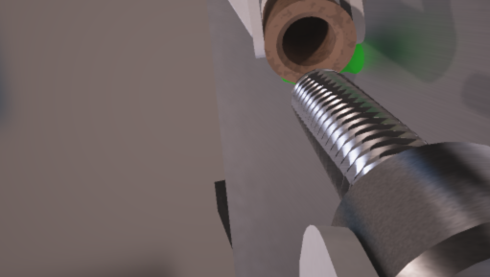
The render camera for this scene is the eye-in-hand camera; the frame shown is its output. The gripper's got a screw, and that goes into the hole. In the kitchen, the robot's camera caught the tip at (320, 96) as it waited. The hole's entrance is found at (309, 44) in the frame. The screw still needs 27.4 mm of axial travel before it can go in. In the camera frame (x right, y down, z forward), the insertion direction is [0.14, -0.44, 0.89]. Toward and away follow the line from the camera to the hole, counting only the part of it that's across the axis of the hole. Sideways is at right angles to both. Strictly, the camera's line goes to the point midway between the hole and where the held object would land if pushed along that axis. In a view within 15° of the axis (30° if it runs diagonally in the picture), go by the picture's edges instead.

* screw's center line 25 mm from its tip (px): (354, 137)
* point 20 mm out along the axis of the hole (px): (319, 66)
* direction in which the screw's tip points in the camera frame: [0.06, -0.32, 0.95]
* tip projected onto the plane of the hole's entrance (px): (306, 59)
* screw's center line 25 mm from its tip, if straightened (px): (341, 152)

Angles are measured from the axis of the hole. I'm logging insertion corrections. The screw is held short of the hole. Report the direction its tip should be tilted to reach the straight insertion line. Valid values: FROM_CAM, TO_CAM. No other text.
TO_CAM

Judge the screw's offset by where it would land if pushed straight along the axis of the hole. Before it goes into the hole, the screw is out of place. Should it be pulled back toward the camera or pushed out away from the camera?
Pulled back

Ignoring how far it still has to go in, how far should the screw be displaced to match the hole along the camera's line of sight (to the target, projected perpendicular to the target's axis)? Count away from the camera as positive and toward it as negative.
-4.8 mm

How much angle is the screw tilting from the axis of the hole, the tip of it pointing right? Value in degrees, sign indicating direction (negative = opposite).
-8

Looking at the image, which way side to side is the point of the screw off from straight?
Left
